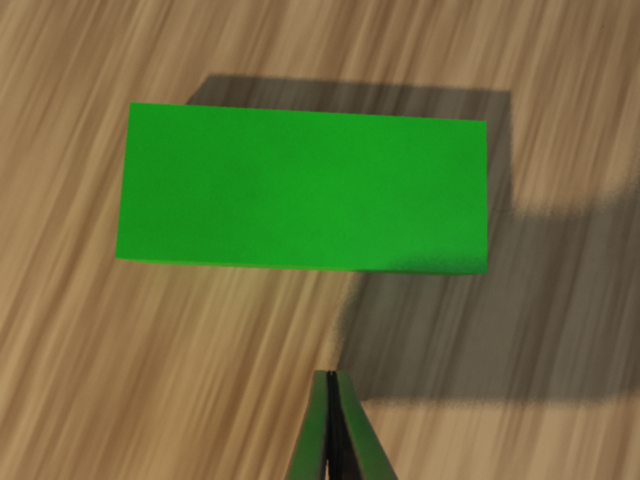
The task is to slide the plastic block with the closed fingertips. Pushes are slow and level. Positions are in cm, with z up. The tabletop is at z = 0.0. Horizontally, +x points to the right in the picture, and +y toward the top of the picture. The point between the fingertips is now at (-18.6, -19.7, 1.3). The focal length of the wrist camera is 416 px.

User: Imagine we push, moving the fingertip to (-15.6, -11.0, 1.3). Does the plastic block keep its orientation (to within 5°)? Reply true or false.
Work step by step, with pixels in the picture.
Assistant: The push goes from (330, 398) to (408, 156).
In the picture, it goes mostly up.
The center of mass is at (306, 197).
The push's line passes right of the center of mass.
Pushing up, right of the center of mass, turns it counterclockwise.
Answer: false

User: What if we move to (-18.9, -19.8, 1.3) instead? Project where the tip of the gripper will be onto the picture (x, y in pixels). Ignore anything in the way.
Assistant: (320, 400)
